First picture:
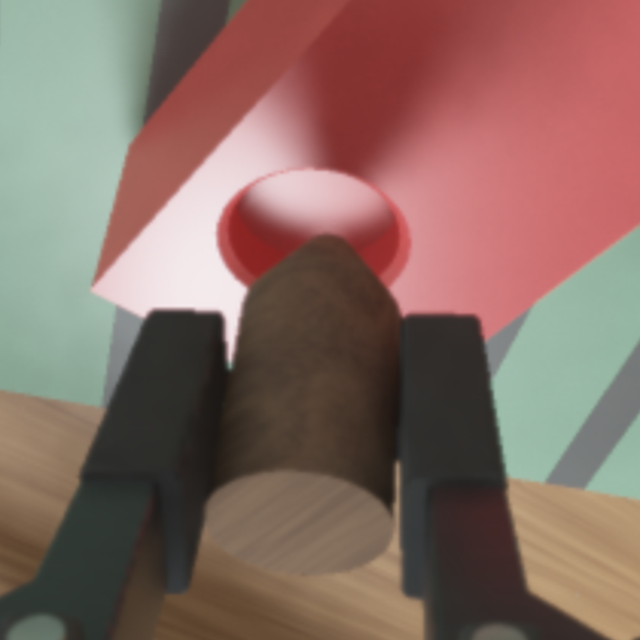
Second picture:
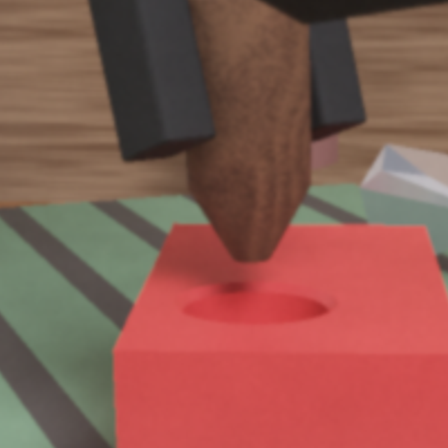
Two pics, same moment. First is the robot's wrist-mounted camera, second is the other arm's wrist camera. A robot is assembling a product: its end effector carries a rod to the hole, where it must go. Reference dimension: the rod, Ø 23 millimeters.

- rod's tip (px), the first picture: (328, 251)
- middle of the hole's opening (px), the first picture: (313, 243)
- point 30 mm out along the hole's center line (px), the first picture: (302, 392)
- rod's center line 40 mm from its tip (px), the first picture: (304, 473)
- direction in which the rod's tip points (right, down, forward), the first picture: [0.05, -0.73, 0.69]
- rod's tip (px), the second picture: (251, 258)
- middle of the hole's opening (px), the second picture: (255, 301)
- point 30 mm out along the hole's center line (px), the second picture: (255, 139)
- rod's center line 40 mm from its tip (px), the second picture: (244, 39)
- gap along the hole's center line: 6.9 mm
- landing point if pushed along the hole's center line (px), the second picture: (252, 294)
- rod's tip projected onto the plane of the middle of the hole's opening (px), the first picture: (330, 220)

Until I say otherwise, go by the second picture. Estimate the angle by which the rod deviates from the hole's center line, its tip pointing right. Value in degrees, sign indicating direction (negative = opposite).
+2

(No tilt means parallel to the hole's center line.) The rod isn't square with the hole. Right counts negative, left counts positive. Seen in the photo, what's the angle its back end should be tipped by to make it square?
-2°

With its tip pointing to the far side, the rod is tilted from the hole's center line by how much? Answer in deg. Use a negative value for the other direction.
+1

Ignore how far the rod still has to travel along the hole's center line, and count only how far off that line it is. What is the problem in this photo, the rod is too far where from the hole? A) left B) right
A

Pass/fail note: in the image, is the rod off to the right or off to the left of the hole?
Off to the left

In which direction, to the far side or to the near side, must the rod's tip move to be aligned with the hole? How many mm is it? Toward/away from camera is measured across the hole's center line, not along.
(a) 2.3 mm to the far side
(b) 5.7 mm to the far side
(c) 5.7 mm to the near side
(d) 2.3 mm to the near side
c

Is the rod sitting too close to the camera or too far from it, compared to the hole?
Too far

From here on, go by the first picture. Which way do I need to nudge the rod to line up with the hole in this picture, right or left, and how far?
Left, 2.4 mm

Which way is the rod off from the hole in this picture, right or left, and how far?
Right, 2.4 mm
